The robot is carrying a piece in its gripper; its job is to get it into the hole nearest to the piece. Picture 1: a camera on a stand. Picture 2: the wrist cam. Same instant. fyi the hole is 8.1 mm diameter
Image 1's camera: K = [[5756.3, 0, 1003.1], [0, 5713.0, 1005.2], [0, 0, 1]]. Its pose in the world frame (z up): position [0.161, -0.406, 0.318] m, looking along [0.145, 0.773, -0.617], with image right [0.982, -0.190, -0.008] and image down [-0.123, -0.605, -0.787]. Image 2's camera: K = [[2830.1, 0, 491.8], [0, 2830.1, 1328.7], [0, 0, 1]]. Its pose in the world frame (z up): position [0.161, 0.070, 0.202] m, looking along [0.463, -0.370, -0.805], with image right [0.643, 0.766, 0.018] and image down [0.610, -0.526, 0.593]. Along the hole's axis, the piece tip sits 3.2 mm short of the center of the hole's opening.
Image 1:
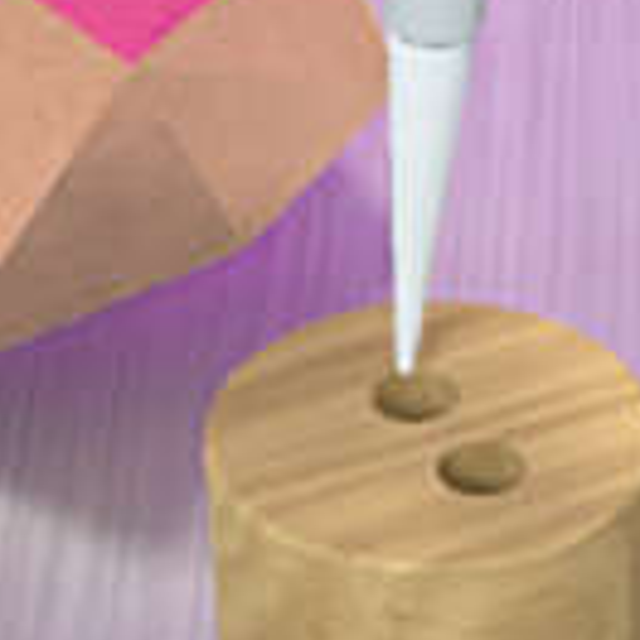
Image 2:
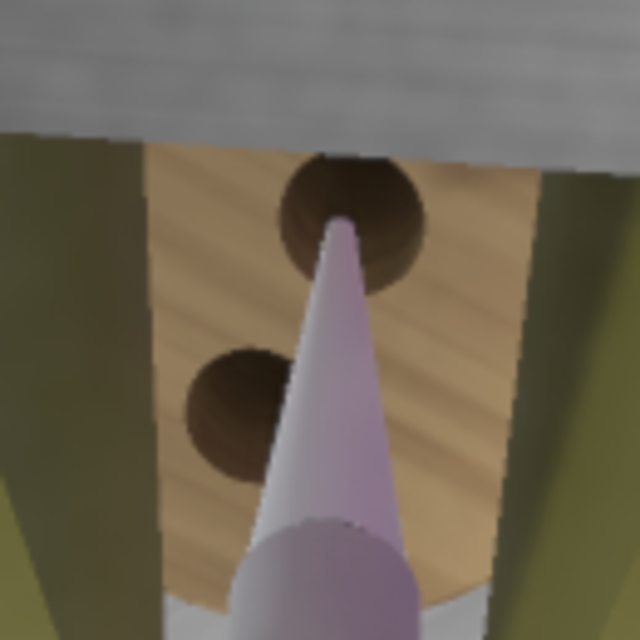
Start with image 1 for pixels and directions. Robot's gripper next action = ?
Swing the piece's back end 5.3° left, pivoting on its tip. Shift the piece 1 mm right. Then slide it straight in.
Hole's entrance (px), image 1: [414, 396]
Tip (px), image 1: [405, 367]
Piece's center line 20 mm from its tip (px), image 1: [419, 184]
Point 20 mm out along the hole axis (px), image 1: [408, 213]
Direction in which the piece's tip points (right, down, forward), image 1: [-0.13, 0.73, 0.67]
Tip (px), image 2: [340, 232]
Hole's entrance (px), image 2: [352, 222]
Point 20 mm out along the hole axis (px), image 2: [327, 367]
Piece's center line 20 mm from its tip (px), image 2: [333, 413]
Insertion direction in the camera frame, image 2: [0.02, -0.65, 0.76]
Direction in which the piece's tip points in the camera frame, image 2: [-0.02, -0.71, 0.70]
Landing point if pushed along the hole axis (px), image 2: [344, 210]
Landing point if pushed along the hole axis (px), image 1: [406, 396]

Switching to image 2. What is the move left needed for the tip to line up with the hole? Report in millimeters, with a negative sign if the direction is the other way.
-1
